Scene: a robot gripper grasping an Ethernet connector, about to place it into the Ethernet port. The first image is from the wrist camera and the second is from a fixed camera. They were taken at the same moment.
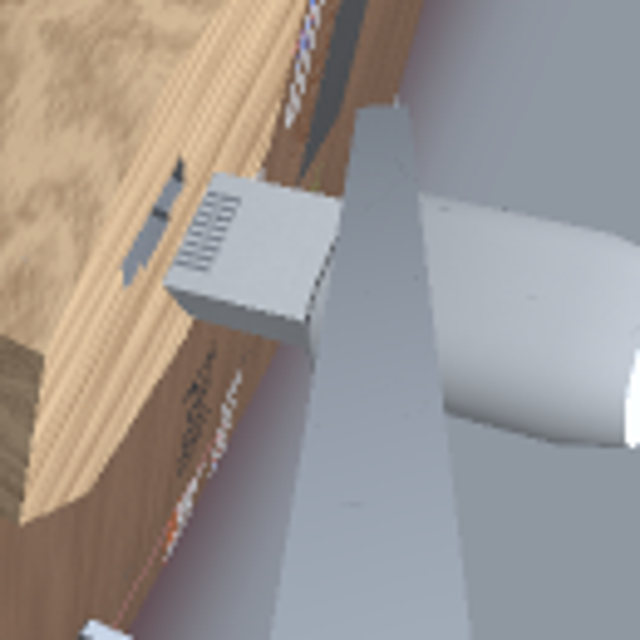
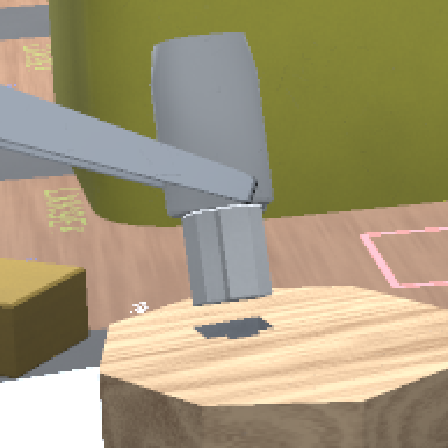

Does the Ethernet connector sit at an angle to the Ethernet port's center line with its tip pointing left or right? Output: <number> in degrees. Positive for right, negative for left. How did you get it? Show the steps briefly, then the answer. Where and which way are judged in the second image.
Tip at (232, 301)
30 mm back along its center line: (208, 118)
If it were straight, that would be at (227, 119)
The difference has a component of 18.7 px left
At about 6.22 px/mm, that's 18.7 / 6.22 = 3.0 mm
Its rear end leans asin(3.0 / 30) = 6° that way, so its tip points right
Final answer: +6
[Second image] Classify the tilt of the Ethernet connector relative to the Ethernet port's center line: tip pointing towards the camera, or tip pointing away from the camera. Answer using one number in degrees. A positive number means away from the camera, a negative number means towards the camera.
-20
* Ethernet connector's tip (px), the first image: (200, 243)
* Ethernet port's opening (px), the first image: (154, 223)
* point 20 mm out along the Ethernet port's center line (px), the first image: (356, 311)
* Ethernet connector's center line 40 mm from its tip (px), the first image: (624, 347)
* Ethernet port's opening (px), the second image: (233, 327)
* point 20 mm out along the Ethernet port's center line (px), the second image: (229, 209)
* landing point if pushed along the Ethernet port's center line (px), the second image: (233, 327)
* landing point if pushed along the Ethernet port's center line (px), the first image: (154, 223)
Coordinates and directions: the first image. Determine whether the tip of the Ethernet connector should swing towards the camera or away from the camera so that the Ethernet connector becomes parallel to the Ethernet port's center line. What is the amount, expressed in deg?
towards, 19 degrees
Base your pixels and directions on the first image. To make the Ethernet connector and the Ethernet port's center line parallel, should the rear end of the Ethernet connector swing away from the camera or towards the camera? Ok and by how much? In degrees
away, 19 degrees
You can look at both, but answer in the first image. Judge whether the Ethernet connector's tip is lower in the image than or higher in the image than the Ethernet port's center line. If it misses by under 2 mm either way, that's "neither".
neither
